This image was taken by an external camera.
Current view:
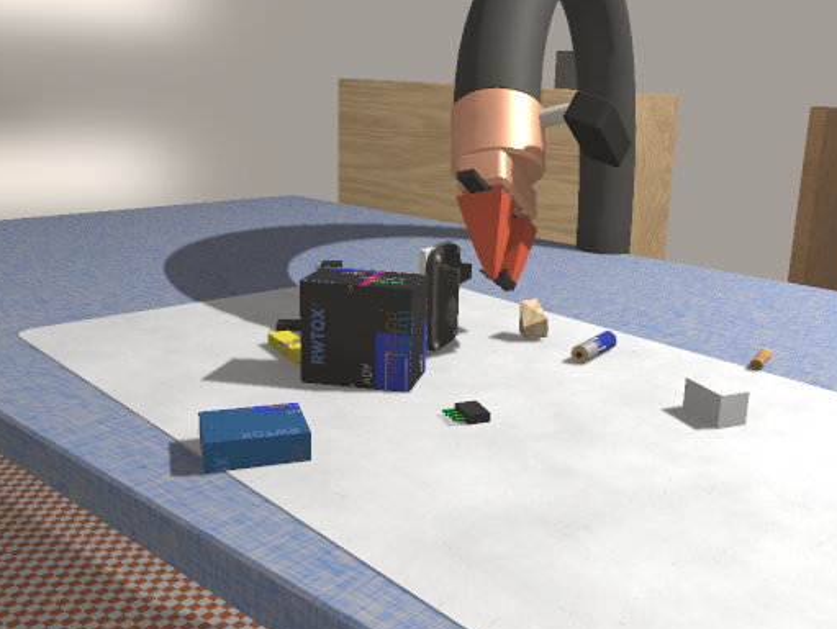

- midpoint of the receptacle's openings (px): (465, 274)
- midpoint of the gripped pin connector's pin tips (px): (483, 273)
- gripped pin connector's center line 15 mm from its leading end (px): (500, 279)
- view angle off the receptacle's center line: 69°
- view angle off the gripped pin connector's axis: 62°
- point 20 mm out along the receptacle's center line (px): (490, 277)
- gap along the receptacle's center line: 8.2 mm
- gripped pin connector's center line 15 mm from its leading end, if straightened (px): (502, 275)
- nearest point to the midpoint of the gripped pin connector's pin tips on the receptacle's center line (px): (475, 276)
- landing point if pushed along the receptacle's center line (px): (473, 272)
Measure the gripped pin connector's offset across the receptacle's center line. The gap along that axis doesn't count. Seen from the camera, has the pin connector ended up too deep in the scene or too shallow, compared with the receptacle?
Too deep
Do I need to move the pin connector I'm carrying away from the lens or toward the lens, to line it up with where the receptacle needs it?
I need to move it toward the lens.
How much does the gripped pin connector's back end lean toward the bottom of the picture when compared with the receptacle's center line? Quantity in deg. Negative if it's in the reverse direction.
11
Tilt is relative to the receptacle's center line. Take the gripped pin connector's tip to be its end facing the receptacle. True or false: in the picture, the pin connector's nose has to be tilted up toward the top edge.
False
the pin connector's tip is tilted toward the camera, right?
no
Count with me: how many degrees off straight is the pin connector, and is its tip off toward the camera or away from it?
9 degrees, away from the camera.
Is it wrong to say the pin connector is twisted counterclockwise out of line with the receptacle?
Yes
